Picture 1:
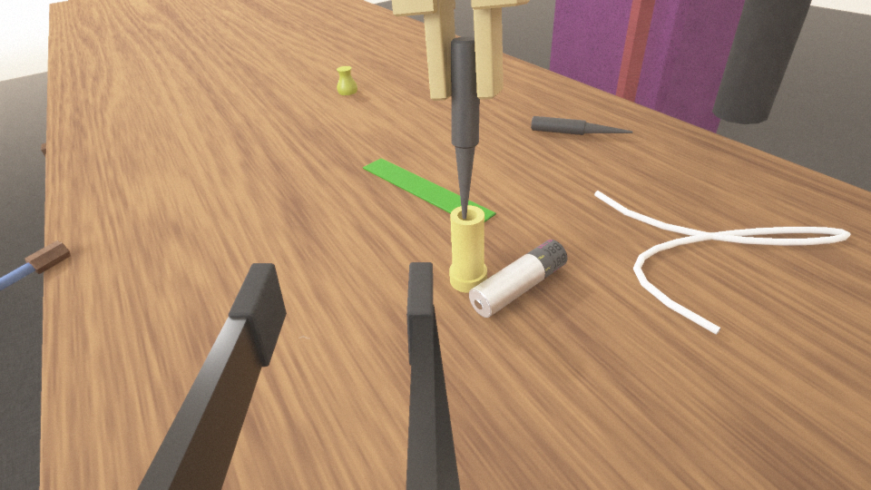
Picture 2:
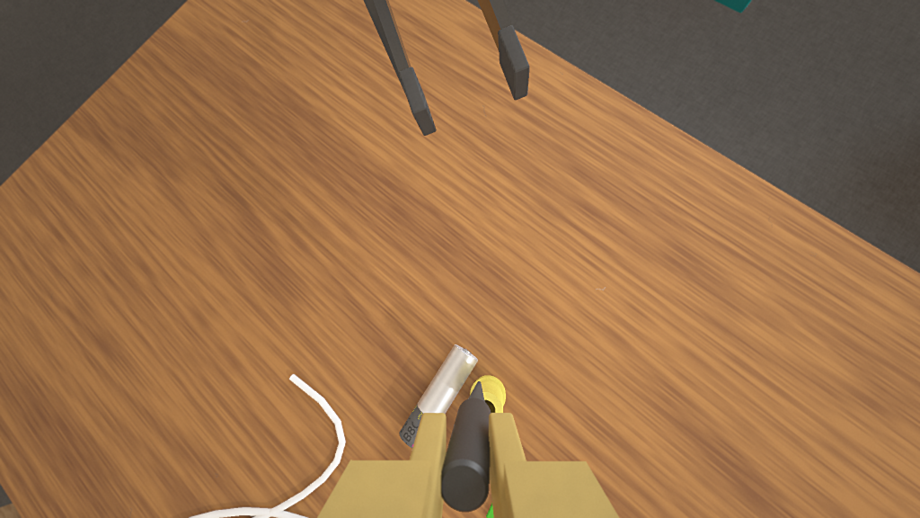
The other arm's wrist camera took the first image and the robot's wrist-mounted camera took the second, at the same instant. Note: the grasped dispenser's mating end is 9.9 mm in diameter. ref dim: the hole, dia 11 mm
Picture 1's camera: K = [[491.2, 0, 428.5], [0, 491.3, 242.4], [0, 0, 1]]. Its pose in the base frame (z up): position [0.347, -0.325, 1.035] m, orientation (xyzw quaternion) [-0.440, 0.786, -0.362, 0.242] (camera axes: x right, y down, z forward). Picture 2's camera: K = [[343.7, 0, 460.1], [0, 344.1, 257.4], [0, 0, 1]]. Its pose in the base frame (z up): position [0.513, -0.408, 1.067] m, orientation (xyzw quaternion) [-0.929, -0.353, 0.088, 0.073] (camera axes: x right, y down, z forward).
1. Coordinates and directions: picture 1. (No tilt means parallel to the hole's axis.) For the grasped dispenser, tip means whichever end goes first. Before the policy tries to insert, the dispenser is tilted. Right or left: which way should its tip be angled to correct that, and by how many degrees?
Right, 2 degrees
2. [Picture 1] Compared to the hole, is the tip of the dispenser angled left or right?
Left.
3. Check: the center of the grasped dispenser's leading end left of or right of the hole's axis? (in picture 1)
left
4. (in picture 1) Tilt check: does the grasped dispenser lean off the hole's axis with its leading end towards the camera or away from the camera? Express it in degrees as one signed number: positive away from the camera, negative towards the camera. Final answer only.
-8
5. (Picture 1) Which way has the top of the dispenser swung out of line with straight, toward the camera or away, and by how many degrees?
Away from the camera, 8°
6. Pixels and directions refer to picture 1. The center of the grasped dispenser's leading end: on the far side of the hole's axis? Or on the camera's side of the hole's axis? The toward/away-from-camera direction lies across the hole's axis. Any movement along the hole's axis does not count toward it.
camera's side
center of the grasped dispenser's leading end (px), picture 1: (464, 218)
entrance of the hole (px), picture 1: (467, 215)
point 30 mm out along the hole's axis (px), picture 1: (466, 167)
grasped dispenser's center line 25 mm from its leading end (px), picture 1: (464, 173)
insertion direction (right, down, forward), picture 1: [0.06, 0.78, 0.62]
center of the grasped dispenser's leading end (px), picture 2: (479, 383)
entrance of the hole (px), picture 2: (485, 410)
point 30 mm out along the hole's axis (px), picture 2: (482, 427)
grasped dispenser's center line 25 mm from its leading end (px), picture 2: (476, 400)
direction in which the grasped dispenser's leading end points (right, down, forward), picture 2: [0.10, 0.06, 0.99]
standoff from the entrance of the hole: 9 mm
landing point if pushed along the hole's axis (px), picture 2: (480, 380)
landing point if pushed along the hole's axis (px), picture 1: (464, 231)
